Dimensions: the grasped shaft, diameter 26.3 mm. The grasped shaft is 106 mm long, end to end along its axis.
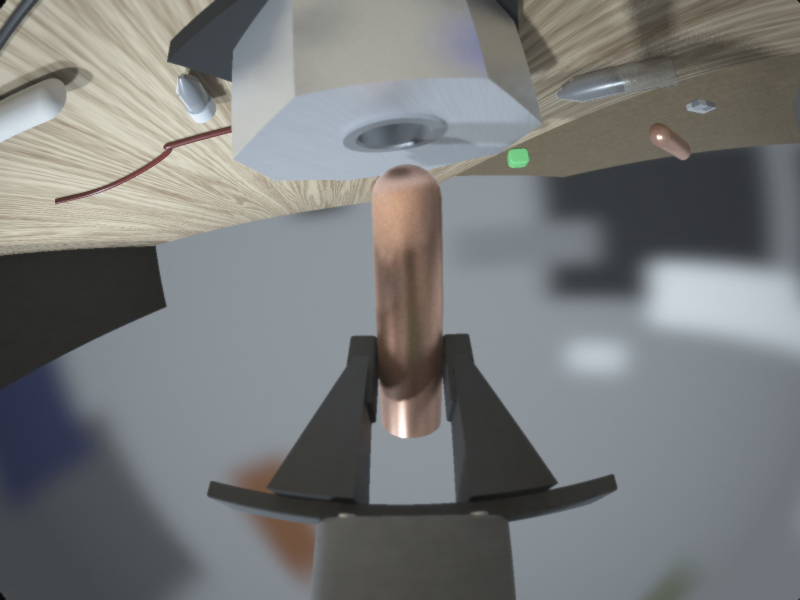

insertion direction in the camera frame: [-0.13, -0.97, -0.20]
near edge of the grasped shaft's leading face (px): [405, 163]
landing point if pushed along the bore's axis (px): [402, 140]
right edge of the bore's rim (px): [430, 133]
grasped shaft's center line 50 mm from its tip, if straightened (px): [422, 294]

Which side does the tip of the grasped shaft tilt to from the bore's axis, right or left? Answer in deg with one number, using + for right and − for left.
6

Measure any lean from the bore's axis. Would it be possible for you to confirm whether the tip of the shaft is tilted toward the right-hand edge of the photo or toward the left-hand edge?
It is tilted toward the right-hand edge.
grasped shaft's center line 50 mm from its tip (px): [409, 295]

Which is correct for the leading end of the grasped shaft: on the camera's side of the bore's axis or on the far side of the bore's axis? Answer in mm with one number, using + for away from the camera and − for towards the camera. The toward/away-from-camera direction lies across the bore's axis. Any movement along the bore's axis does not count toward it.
5.4

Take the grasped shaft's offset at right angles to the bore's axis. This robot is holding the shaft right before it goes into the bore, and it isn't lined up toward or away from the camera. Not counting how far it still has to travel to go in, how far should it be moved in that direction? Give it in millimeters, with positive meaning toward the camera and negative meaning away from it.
+5.4 mm
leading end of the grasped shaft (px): [405, 165]
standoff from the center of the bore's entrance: 10.3 mm
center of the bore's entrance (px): [394, 137]
